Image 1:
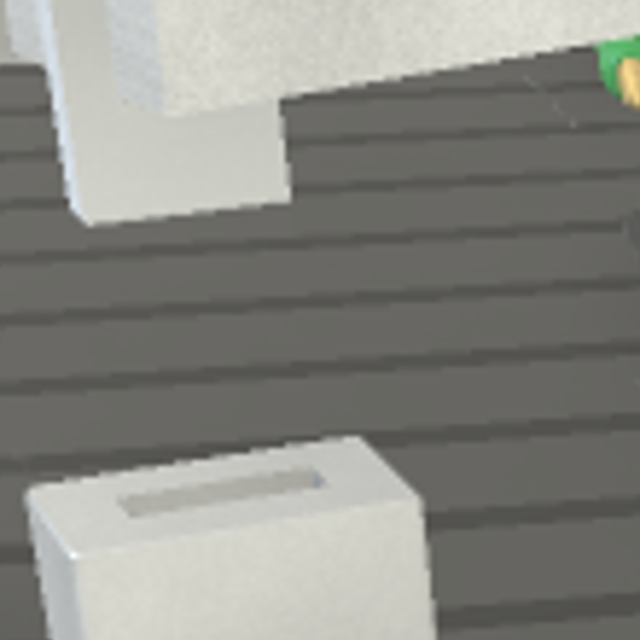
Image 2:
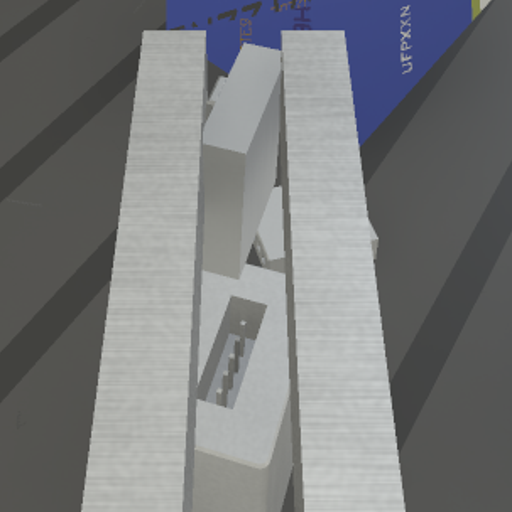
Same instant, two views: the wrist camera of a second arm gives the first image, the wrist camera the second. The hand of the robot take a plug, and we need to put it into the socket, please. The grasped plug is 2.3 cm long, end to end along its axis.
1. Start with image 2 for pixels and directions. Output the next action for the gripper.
It's lined up and straight, so slide it straight in.

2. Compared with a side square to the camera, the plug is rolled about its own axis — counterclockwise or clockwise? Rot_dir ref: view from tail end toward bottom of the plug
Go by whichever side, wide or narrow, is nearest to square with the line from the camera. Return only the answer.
Clockwise

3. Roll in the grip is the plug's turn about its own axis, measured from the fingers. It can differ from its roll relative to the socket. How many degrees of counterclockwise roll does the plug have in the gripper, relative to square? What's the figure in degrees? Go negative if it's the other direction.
-16
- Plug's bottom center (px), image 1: [181, 207]
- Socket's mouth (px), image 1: [222, 491]
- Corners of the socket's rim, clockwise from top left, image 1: [114, 497], [311, 466], [329, 485], [130, 518]
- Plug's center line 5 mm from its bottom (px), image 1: [173, 150]
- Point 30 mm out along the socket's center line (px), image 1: [176, 167]
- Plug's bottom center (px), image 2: [238, 224]
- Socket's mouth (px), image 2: [232, 349]
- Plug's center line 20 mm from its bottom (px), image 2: [244, 112]
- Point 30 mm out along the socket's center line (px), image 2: [239, 205]
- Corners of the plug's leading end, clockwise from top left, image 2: [238, 173], [275, 182], [239, 281], [197, 270]
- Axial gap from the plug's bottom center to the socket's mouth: 26 mm
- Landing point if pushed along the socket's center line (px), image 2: [232, 349]
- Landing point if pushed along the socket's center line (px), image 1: [222, 491]

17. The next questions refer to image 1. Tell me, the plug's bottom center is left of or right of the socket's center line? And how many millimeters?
0 mm
